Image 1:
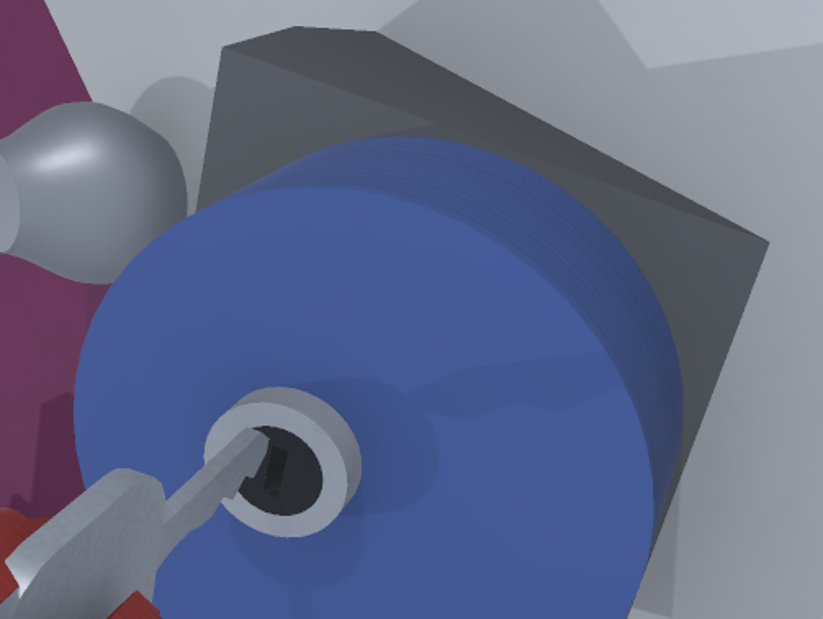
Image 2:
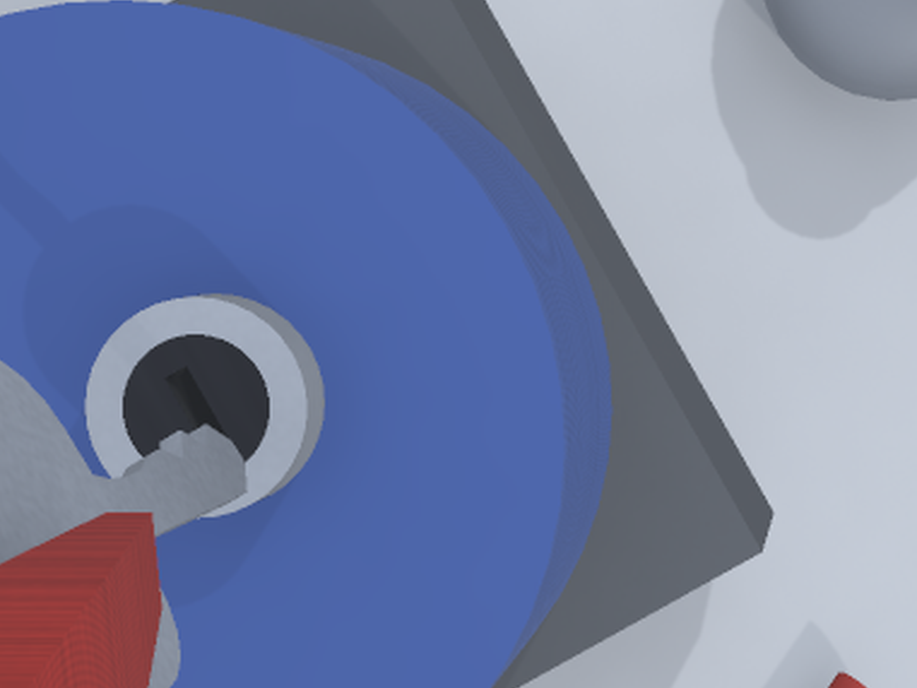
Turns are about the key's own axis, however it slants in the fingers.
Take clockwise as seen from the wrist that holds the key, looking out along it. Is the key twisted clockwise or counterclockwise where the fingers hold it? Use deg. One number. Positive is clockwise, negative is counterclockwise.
-31
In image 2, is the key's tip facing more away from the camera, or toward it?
away
